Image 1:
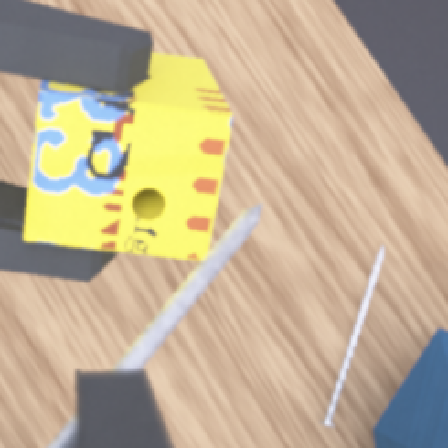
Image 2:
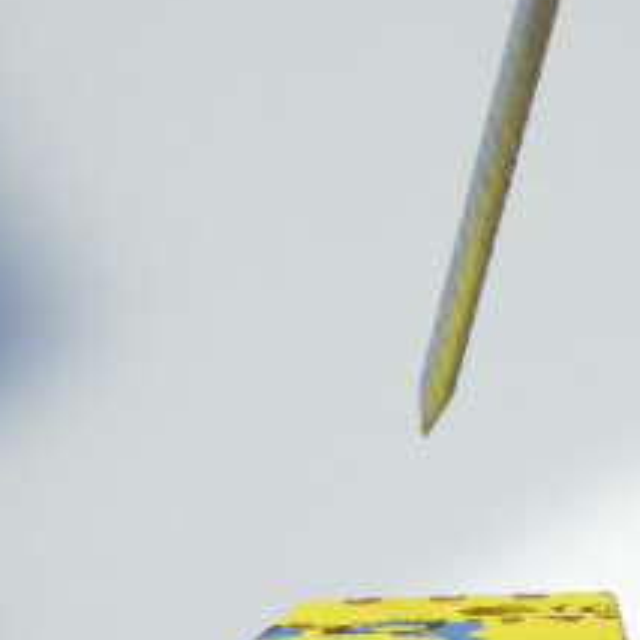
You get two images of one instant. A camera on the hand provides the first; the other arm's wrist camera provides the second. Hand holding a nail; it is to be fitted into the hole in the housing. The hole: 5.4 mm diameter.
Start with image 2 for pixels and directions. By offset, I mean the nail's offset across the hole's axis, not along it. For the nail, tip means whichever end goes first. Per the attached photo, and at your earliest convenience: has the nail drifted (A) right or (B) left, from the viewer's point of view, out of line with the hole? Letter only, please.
B
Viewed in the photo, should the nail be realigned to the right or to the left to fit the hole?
Right
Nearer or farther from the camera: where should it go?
nearer
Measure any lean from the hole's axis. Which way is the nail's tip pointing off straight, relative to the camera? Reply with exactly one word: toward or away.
away
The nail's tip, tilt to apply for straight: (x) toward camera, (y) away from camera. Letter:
x
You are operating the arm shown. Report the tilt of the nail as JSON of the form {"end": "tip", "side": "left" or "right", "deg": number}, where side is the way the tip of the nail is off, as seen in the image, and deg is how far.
{"end": "tip", "side": "left", "deg": 15}
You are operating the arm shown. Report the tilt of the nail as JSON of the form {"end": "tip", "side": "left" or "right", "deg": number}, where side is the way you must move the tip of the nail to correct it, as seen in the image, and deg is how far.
{"end": "tip", "side": "right", "deg": 15}
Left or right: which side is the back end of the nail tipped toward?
Right
